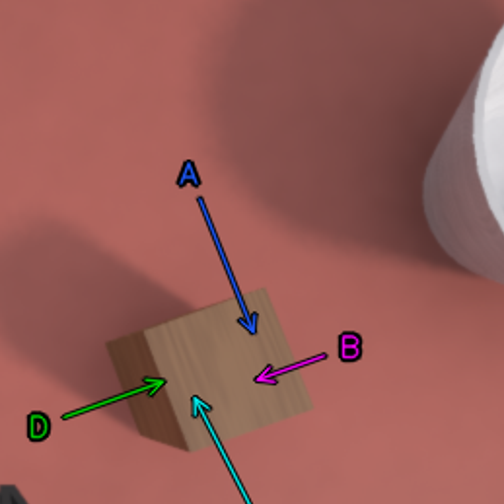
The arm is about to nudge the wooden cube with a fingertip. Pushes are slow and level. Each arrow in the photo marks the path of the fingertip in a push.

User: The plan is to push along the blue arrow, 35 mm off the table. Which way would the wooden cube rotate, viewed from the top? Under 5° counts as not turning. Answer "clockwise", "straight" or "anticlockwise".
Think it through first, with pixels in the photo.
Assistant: The push goes from (199, 198) to (253, 331).
In the photo, it goes mostly down.
The center of mass is at (194, 371). Projected to the push's height, it's at (209, 370).
The push's line passes right of the center of mass.
Pushing down, right of the center of mass, turns it clockwise.
Answer: clockwise
